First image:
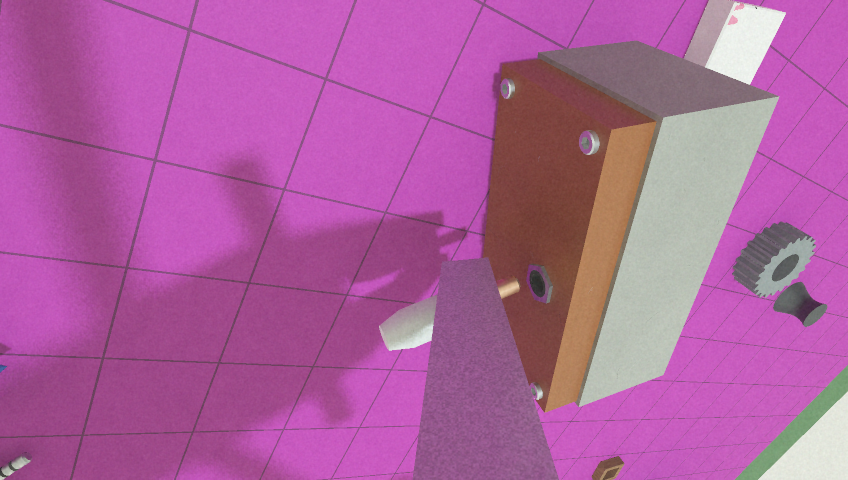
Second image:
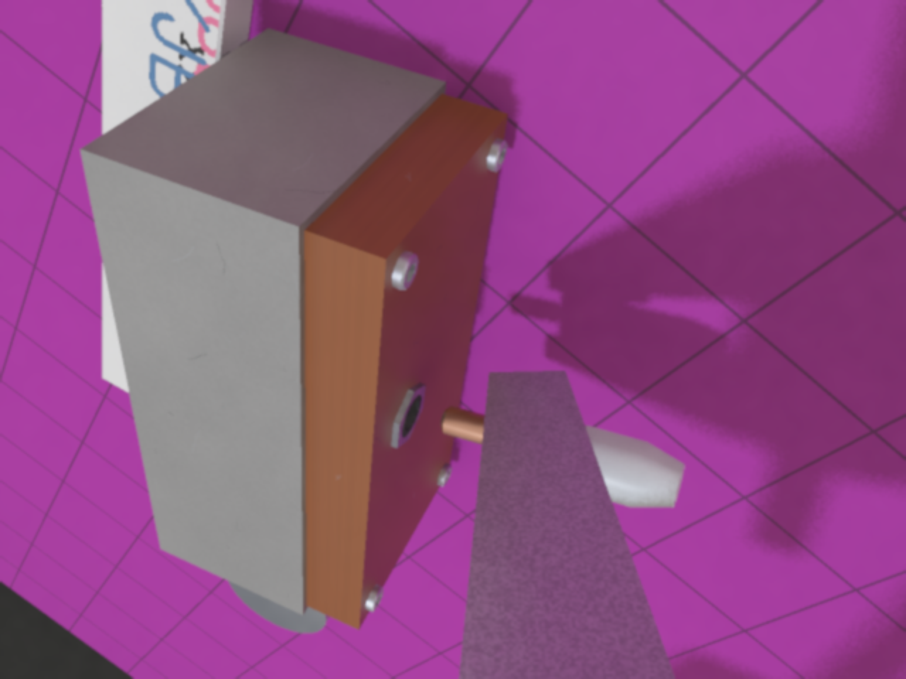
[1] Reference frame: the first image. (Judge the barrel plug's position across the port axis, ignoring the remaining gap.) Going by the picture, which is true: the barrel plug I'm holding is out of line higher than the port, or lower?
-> higher
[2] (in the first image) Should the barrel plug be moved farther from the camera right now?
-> No
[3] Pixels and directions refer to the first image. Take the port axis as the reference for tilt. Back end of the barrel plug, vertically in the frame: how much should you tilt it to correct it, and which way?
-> 7°, up
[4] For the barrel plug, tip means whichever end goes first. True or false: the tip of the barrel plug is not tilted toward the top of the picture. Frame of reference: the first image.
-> False
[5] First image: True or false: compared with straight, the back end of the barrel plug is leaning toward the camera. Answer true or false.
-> false
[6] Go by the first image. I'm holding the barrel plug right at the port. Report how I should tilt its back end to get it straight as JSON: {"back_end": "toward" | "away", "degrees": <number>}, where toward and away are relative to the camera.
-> {"back_end": "toward", "degrees": 6}
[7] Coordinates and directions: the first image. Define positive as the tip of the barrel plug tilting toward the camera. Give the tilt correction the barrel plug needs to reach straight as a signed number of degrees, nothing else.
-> -6
